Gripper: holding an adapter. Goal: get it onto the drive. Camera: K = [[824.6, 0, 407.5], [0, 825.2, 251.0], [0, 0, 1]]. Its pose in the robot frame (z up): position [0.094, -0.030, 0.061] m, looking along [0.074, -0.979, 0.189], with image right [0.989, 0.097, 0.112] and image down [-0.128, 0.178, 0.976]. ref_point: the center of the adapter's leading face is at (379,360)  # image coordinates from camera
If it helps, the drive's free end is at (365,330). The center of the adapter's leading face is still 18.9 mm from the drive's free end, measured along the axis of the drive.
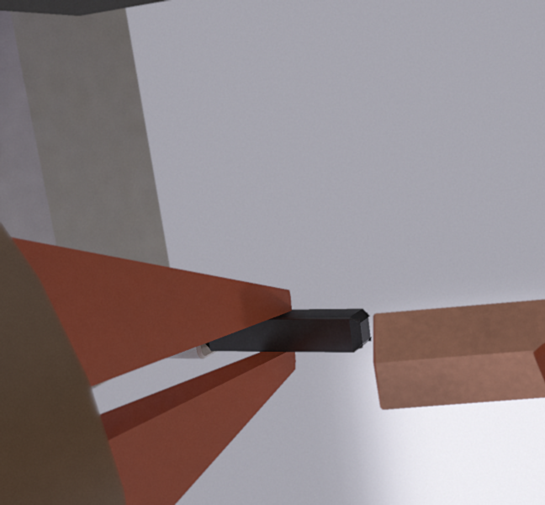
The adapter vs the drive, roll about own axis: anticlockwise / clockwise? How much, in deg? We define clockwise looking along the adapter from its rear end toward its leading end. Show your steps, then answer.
Across its leading end, its midline runs from (375,313) to (383,407)
Matched to the drive, that would run from (374,315) to (384,404)
So it's rolled about 15° clockwise
=> clockwise, 15°
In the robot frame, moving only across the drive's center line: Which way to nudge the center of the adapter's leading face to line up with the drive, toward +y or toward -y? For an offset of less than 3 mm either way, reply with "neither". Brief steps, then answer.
Move toward the bottom of the picture ≈ -4.2 mm, along [-0.14, 0.28, 0.95]
Move away from the viewer ≈ 38.7 mm, along [0.41, -0.86, 0.32]
y: -4.2 × 0.28 + 38.7 × -0.86 = -34.5 mm
=> -y
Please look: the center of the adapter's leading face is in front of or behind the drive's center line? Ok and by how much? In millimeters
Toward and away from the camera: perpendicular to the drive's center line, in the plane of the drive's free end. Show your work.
Leading end at (379,360), drive at (365,330)
Gap along the axis ≈ 18.9 mm
Pushed straight on, it lands at (244,358)
Its miss has a component of 117.9 px toward the viewer
Scale that way ≈ 3.05 px/mm
Offset = 117.9 / 3.05 = 38.7 mm
=> in front, 38.7 mm
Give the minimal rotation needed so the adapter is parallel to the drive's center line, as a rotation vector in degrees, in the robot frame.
[0, 0, 17]
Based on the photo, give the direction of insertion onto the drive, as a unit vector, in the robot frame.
[-0.90, -0.43, 0.00]
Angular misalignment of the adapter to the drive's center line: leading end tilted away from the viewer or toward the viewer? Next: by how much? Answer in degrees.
toward, 16°
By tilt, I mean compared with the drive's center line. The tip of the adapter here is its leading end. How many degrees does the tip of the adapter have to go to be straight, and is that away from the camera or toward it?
16°, away from the camera
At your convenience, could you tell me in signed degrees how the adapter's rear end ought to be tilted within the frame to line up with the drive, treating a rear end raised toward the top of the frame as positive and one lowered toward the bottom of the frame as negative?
-5°
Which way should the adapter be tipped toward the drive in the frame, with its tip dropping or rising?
rising
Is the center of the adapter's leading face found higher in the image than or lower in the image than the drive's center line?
lower
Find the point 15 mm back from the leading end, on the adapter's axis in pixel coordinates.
(503,350)
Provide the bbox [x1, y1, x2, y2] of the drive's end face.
[357, 311, 372, 349]
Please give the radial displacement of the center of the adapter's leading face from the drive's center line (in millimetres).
38.9 mm
